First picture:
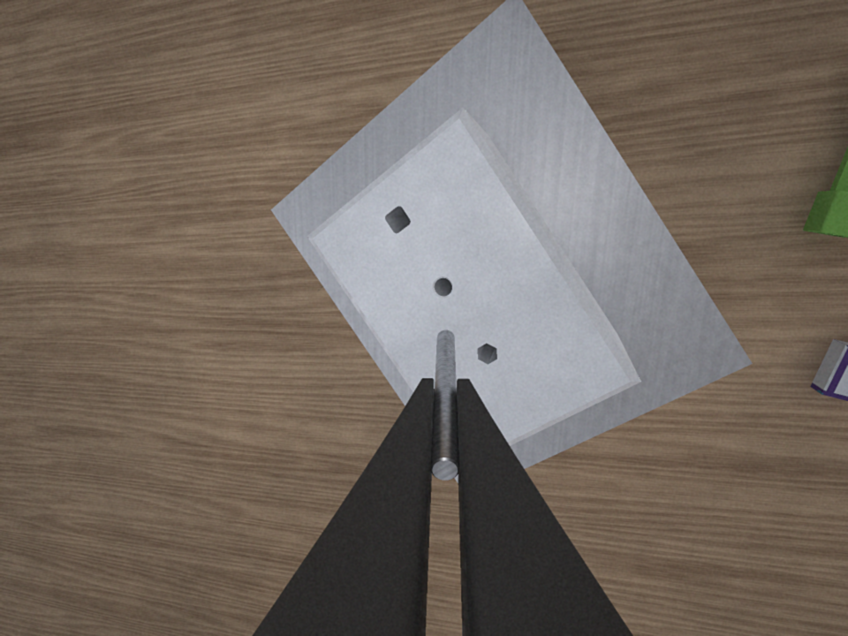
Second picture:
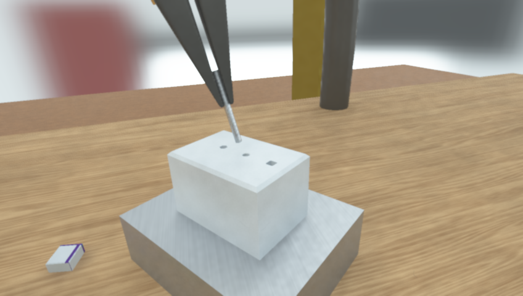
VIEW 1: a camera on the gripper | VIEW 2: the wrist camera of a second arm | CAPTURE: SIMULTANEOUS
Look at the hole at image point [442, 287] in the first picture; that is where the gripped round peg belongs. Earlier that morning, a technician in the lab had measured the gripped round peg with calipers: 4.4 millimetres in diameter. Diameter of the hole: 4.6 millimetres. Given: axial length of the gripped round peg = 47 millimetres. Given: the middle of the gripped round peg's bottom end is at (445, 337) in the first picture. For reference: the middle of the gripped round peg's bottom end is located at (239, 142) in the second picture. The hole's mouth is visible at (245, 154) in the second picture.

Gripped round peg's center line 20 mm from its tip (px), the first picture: (445, 378)
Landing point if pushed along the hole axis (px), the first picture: (449, 333)
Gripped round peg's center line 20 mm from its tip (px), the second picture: (229, 113)
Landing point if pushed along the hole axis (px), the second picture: (239, 147)
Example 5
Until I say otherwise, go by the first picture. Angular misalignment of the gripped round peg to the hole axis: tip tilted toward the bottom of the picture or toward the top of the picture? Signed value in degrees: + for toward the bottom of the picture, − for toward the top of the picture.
-9
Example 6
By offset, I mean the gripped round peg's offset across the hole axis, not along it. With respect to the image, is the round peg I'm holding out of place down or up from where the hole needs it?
down
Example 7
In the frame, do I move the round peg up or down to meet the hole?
up
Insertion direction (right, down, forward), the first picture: [0.26, -0.24, 0.94]
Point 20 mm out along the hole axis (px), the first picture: (420, 302)
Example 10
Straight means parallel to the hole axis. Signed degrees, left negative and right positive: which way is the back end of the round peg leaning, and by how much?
+13°
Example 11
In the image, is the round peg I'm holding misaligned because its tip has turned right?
No
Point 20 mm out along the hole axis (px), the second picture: (244, 124)
